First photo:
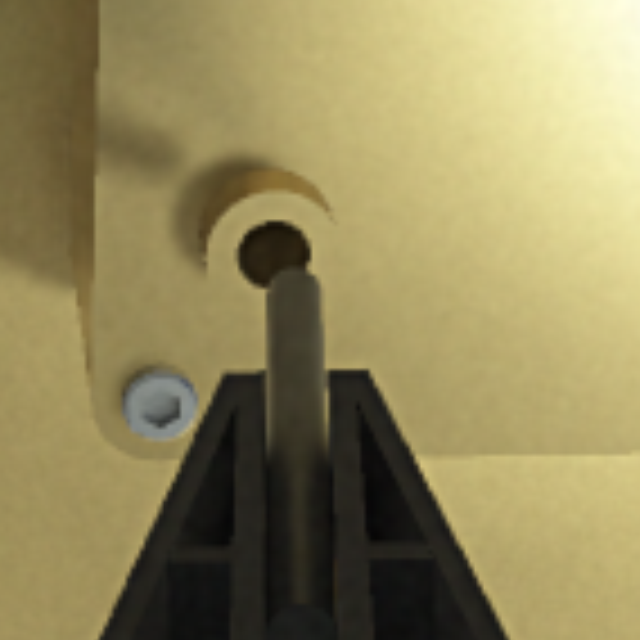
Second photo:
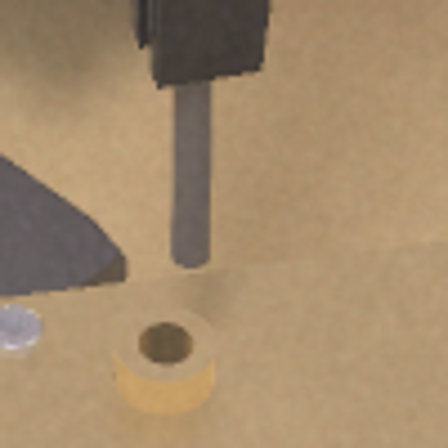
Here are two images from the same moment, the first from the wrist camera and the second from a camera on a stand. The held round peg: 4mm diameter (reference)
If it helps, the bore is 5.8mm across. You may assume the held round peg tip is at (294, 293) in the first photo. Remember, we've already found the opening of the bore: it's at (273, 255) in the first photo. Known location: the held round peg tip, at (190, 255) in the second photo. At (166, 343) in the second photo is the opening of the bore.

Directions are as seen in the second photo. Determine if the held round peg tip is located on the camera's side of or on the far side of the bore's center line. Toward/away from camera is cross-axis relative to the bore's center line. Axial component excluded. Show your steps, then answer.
The second photo: tip at (190, 255), bore at (166, 343)
The first photo: tip at (294, 293), bore at (273, 255)
Let g be the gap along the axis, d the offset away from the second photo's camera, and s the offset to the right in the second photo
s ≈ 2.1 mm
In the second photo it looks 9.0 mm out along the axis: 0.67 g + 0.74 d = 9.0
In the first photo it looks 3.1 mm out along the axis: 0.39 g - 0.5 d - 0.77 s = 3.1
Solving: g = 12.8 mm, d = 0.6 mm
=> far side

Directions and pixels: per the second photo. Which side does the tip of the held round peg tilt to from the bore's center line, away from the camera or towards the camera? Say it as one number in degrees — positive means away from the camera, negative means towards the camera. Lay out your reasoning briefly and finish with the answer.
Tip at (190, 255)
20 mm back along its center line: (192, 100)
If it were straight, that would be at (198, 117)
The difference has a component of 16.9 px away from the camera
At about 7.32 px/mm, that's 16.9 / 7.32 = 2.3 mm
Its rear end leans asin(2.3 / 20) = 7° that way, so its tip points towards the camera
=> -7
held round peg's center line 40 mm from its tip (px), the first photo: (300, 558)
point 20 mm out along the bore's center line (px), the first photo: (308, 361)
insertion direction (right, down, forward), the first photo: [-0.10, -0.31, 0.95]
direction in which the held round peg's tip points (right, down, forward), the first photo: [0.02, -0.31, 0.95]
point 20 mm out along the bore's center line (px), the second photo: (172, 209)
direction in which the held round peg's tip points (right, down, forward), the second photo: [0.00, 0.71, 0.71]
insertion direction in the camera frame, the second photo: [-0.02, 0.62, 0.78]
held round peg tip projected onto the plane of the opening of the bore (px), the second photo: (186, 340)
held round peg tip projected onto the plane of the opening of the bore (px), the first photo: (273, 229)

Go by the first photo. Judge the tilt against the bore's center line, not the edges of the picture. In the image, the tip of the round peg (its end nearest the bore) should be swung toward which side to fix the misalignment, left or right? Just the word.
left

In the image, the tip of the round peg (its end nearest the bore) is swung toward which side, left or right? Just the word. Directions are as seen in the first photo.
right
